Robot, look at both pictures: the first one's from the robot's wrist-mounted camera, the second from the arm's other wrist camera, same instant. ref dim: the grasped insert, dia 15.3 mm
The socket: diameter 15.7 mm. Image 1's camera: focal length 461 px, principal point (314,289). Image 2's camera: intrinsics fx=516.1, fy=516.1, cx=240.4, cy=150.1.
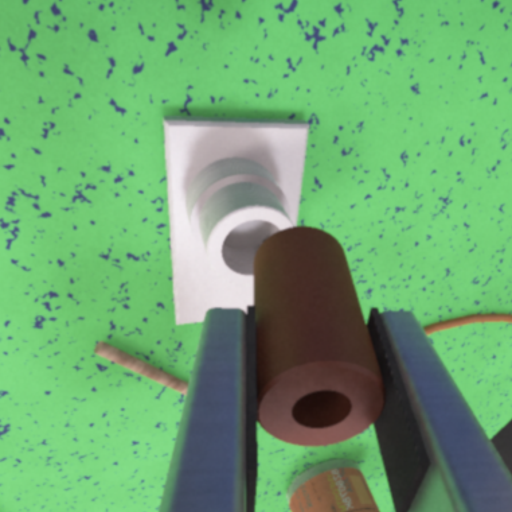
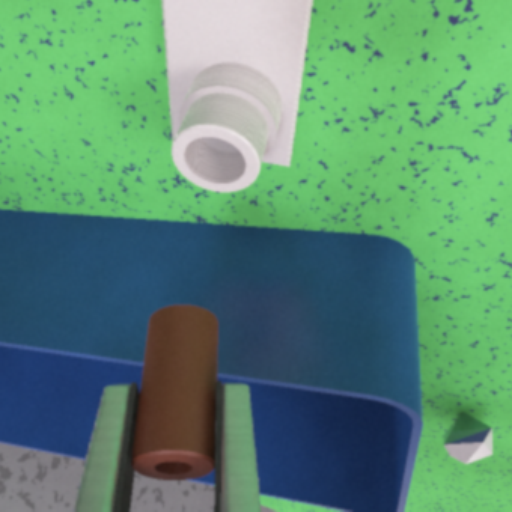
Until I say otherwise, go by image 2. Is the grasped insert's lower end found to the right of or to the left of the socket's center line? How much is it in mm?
5.1 mm right
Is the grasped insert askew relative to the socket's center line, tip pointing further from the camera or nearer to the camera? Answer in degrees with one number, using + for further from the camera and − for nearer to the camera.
4
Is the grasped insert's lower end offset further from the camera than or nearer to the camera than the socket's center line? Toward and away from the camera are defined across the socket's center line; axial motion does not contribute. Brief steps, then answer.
Image 2: tip at (183,323), socket at (214,161)
Image 1: tip at (300,266), socket at (254,248)
Let g be the gap along the axis, d the offset away from image 2's camera, and s the offset to the right in image 2
s ≈ 5.1 mm
In image 2 it looks 36.1 mm out along the axis: 0.72 g + 0.69 d - 0.02 s = 36.1
In image 1 it looks 5.6 mm out along the axis: 0.57 g - 0.67 d - 0.48 s = 5.6
Solving: g = 34.0 mm, d = 16.9 mm
So: Further
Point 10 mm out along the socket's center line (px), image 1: (264,272)
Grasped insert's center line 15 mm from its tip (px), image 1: (309,329)
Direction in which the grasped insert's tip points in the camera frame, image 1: [-0.11, -0.62, 0.78]
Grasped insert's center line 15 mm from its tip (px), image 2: (178,392)
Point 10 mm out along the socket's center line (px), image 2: (204,190)
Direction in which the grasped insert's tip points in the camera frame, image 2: [-0.02, -0.67, 0.74]
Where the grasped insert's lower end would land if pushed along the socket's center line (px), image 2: (219,209)
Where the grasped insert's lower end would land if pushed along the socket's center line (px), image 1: (252,179)
